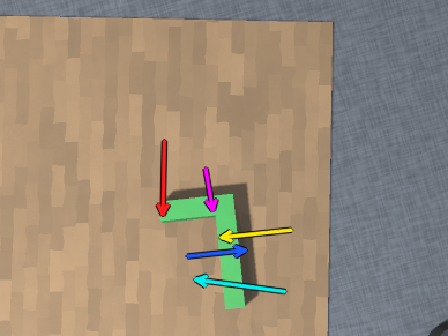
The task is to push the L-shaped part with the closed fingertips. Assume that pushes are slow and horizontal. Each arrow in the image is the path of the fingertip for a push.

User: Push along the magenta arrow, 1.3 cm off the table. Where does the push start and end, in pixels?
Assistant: From (205, 169) to (212, 210)

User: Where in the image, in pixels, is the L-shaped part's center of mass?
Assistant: (215, 238)

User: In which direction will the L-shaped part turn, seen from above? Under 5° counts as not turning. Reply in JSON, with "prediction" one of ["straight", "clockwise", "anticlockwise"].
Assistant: {"prediction": "straight"}
